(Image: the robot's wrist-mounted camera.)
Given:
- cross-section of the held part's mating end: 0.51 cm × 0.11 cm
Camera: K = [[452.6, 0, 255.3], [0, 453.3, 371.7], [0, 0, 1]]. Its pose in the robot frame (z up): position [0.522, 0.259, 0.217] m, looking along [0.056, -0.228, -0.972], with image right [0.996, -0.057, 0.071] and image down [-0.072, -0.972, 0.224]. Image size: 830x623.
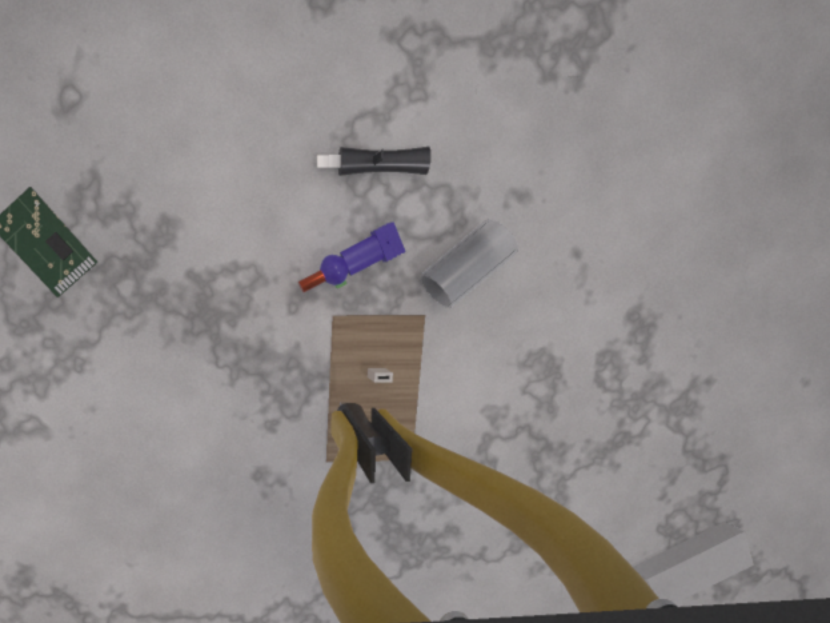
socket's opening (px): (383, 377)
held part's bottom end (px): (345, 403)
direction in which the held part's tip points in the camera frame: [-0.04, -0.25, 0.97]
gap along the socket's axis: 0.7 mm
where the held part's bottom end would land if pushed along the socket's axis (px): (344, 402)
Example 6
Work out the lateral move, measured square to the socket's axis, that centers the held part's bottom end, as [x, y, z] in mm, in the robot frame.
[19.0, 11.0, 0.0]
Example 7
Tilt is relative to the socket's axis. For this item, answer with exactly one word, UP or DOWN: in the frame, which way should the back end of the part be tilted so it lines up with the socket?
UP
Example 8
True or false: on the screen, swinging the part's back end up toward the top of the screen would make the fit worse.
False
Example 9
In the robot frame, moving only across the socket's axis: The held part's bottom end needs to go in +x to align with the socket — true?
yes
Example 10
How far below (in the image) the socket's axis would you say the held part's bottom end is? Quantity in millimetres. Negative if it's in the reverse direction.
12.1
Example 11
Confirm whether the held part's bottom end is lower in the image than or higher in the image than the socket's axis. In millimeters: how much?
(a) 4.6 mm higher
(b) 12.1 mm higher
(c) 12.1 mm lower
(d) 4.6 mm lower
c
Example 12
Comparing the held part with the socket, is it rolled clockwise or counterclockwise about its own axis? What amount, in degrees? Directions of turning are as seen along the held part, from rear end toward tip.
Unclear from this view: probably between 14° clockwise and 16° counterclockwise. I'd look again from closer, or from another side.
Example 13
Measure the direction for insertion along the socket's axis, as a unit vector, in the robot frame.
[0.00, 0.00, -1.00]
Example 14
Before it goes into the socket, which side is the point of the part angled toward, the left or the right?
It's angled toward the right.
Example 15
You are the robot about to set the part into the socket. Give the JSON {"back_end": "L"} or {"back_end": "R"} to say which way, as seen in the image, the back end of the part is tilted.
{"back_end": "L"}
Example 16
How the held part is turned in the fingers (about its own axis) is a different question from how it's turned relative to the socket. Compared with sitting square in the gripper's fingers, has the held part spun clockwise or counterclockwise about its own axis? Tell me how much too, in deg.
Hard to tell from this view: probably between 9° clockwise and 21° counterclockwise. I'd look again from closer, or from another side.
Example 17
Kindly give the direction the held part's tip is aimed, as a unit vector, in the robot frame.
[0.03, 0.03, -1.00]
